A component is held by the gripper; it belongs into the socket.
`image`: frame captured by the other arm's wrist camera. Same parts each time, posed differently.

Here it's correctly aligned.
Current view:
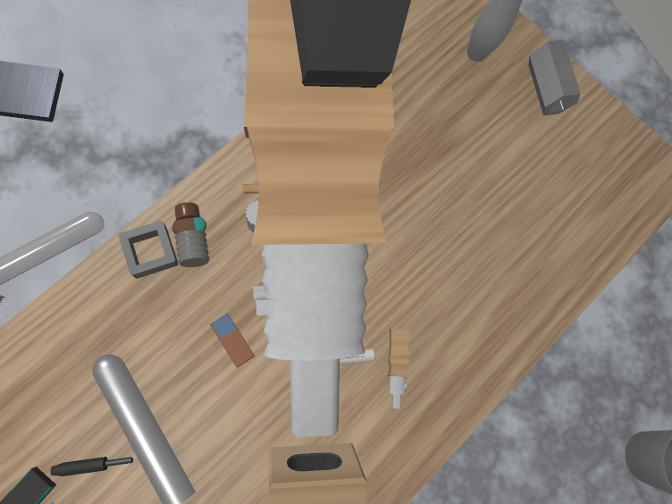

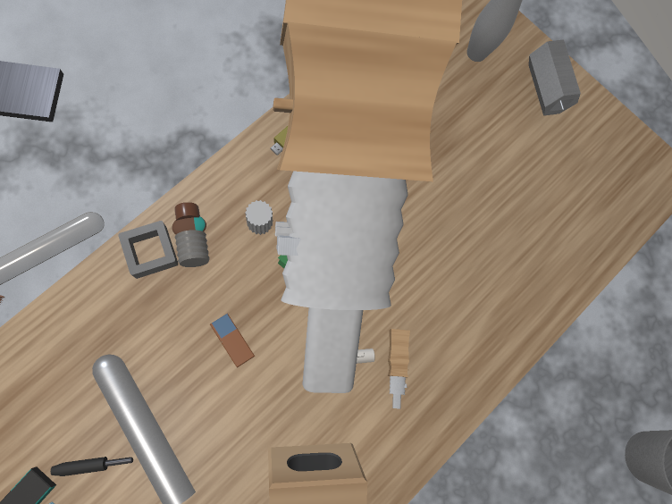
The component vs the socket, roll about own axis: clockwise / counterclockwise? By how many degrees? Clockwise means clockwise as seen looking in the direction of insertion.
0°
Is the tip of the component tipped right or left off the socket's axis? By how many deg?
5° left
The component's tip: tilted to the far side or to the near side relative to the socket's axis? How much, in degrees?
5° to the far side

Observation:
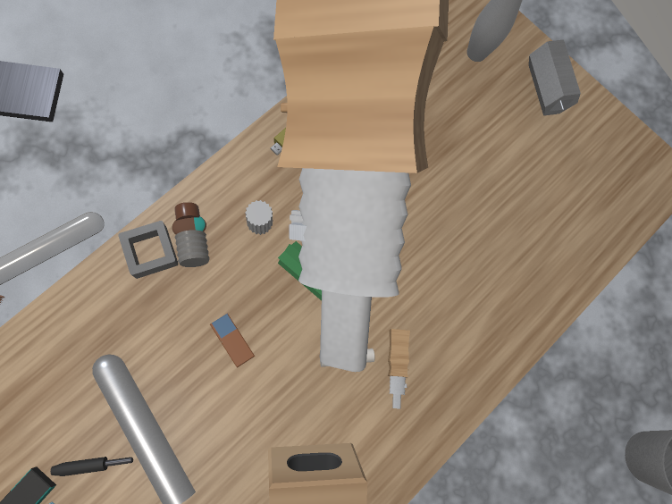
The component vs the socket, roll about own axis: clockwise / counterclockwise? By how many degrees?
29° clockwise
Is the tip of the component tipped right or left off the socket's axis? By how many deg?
1° left
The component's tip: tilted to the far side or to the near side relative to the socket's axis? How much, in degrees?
9° to the far side

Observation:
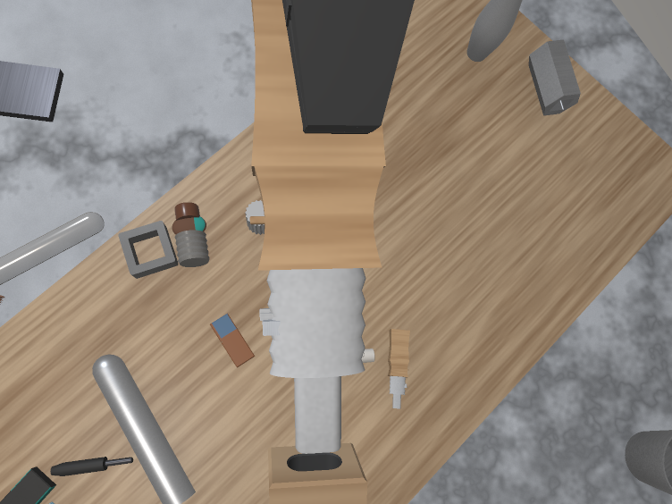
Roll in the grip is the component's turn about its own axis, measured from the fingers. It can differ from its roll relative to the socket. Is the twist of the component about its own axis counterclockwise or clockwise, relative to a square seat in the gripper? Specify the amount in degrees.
0°
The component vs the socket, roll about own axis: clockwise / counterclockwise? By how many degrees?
0°
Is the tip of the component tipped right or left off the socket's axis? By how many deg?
1° right
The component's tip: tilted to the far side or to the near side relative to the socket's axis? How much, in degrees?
5° to the near side

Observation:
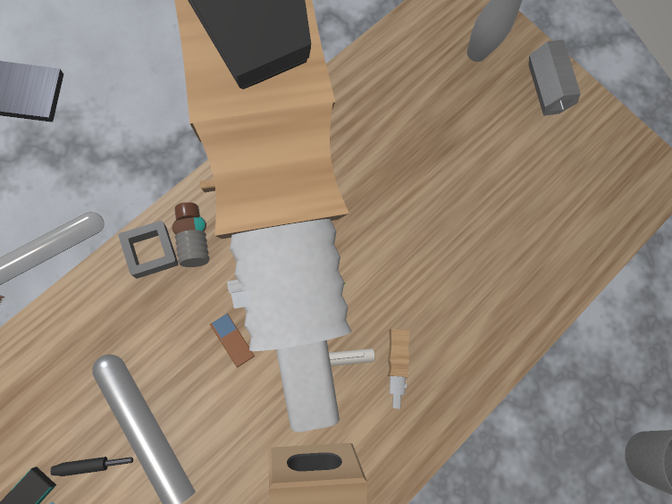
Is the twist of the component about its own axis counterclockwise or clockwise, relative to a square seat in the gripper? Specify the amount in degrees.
3° counterclockwise
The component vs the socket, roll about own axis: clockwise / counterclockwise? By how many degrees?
0°
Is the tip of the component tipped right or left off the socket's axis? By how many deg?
10° right
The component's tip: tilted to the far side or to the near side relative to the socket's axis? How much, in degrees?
6° to the near side

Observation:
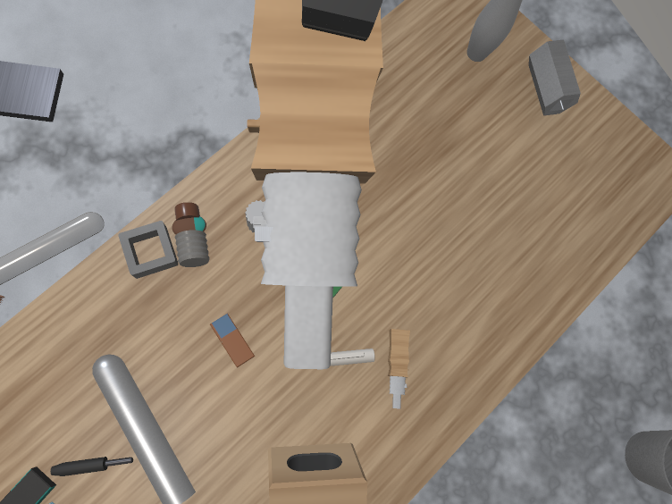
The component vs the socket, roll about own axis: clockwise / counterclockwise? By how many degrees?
4° clockwise
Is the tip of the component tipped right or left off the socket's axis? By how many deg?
1° left
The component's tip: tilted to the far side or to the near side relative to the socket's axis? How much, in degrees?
7° to the near side

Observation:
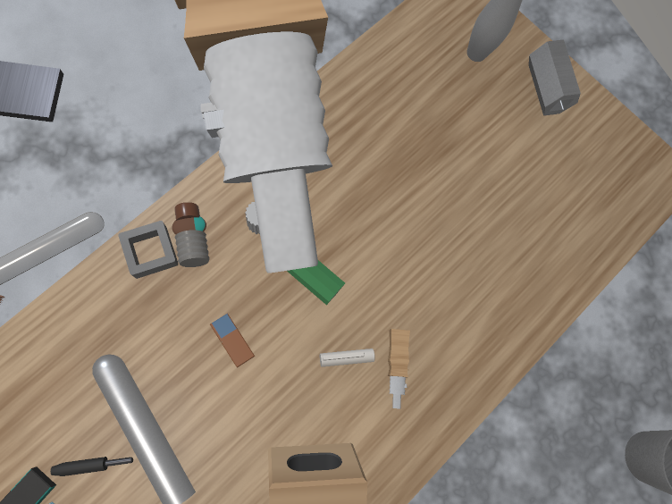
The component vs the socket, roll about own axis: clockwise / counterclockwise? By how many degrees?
3° clockwise
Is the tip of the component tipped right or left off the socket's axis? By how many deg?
8° right
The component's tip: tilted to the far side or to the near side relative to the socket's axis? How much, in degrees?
6° to the near side

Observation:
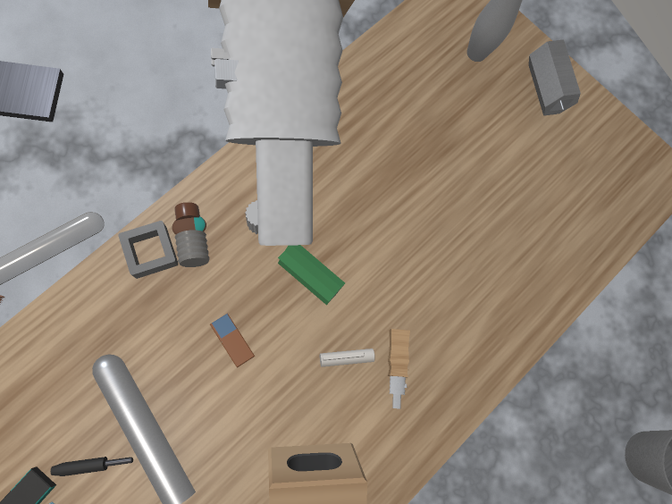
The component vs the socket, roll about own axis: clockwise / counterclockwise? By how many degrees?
6° counterclockwise
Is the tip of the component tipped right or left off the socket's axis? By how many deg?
0°
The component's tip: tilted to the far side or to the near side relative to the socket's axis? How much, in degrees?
1° to the near side
